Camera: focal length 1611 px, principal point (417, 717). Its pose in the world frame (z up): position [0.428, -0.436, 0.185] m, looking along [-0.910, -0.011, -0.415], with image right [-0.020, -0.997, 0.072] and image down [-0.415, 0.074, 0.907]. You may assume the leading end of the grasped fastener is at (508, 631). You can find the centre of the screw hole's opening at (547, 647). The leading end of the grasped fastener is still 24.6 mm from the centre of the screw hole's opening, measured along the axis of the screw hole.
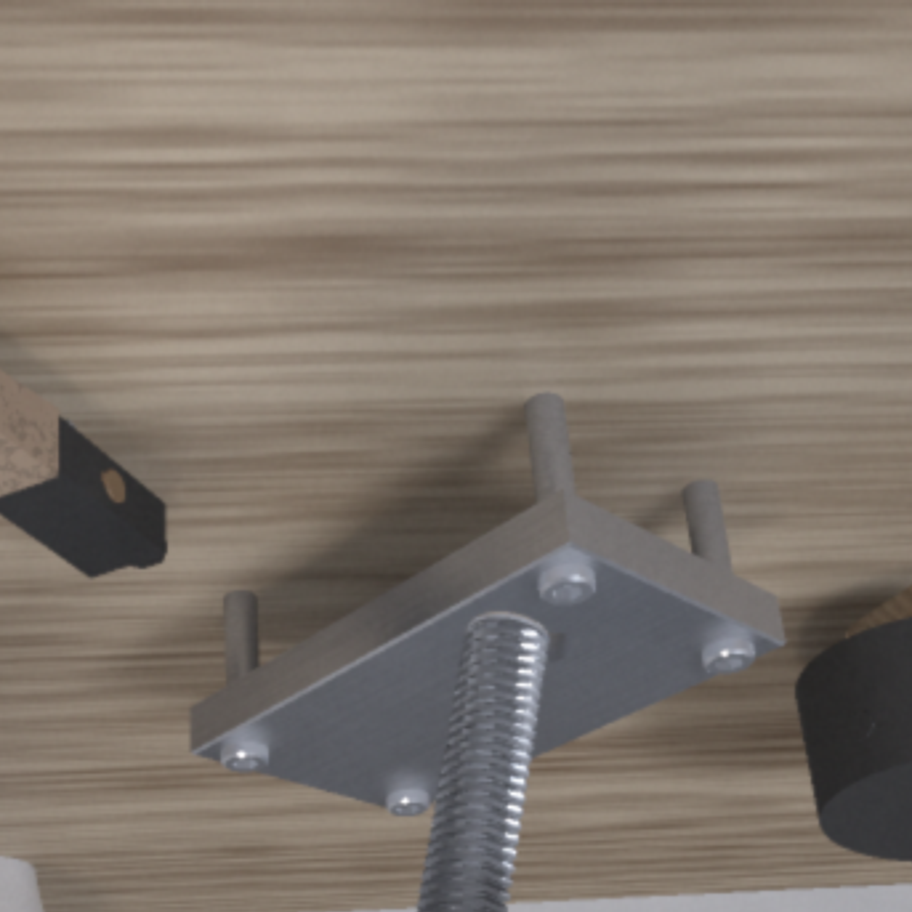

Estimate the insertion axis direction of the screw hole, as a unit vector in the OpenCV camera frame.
[-0.07, -0.91, 0.41]
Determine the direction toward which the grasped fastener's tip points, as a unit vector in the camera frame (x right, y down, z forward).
[0.17, -0.89, 0.42]
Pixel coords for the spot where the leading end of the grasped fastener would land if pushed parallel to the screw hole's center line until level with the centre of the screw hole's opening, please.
(484, 410)
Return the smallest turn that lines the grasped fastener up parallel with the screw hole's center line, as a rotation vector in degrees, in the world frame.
[14, -1, 0]
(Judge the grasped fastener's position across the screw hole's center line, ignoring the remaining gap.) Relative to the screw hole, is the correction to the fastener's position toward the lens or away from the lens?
Away from the lens
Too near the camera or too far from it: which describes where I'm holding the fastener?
Too near the camera.
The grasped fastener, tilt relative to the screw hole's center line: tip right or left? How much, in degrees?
14 deg right
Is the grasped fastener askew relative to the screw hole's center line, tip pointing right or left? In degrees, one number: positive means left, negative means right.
-14
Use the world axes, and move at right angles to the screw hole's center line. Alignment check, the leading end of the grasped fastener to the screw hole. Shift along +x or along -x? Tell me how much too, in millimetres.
52.9 mm -x
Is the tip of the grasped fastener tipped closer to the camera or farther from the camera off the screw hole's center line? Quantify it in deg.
2 deg farther
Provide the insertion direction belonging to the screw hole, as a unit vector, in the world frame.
[0.00, 0.00, -1.00]
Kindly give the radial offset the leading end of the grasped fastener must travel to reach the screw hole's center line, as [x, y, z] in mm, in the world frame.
[-52.9, -9.0, 0.0]
